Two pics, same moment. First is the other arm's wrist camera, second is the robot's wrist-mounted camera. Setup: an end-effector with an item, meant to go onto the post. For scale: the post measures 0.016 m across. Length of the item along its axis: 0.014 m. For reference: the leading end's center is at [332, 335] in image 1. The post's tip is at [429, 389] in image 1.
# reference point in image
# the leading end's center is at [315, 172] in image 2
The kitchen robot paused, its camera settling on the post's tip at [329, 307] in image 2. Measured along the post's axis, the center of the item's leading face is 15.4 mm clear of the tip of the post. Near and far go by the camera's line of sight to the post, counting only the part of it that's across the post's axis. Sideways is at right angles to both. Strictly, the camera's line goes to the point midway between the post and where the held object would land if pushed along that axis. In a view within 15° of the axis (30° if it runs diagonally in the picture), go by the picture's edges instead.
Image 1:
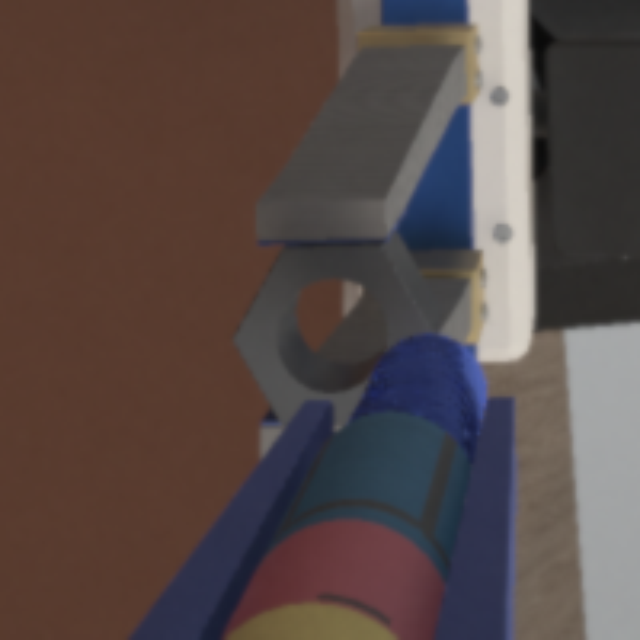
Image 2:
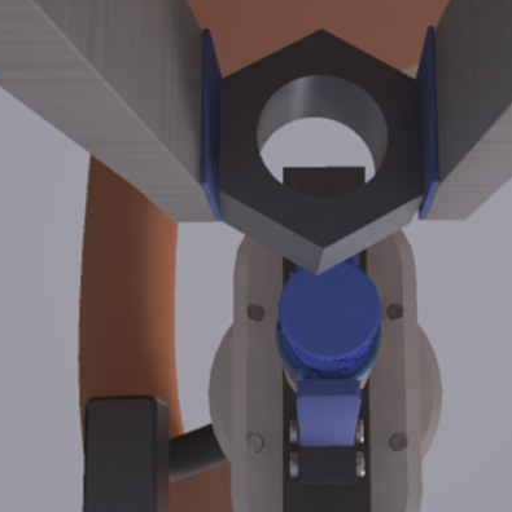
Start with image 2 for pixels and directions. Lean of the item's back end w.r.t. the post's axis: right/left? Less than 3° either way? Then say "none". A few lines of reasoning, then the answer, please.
Leading end at [315, 172]
10 mm back along its center line: [320, 145]
If it were straight, that would be at [315, 149]
The difference has a component of 5.3 px right
At about 7.79 px/mm, that's 5.3 / 7.79 = 0.7 mm
Its back end leans asin(0.7 / 10) = 4° that way, so its leading end points left
=> Right
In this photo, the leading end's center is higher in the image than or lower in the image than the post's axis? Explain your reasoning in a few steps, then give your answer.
Leading end at [315, 172], post at [329, 307]
Gap along the axis ≈ 15.4 mm
Pushed straight on, it lands at [316, 202]
Its miss has a component of 105.5 px up in the image
Scale that way ≈ 6.4 px/mm
Offset = 105.5 / 6.4 = 16.5 mm
=> Higher
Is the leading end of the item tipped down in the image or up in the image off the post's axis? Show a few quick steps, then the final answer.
Leading end at [315, 172]
10 mm back along its center line: [320, 145]
If it were straight, that would be at [315, 149]
The difference has a component of 3.2 px up in the image
At about 7.4 px/mm, that's 3.2 / 7.4 = 0.4 mm
Its back end leans asin(0.4 / 10) = 2° that way, so its leading end points down in the image
=> Down
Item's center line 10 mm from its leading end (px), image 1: [344, 316]
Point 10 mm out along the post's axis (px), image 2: [330, 296]
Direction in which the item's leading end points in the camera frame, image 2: [-0.06, 0.25, 0.97]
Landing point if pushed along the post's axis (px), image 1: [306, 378]
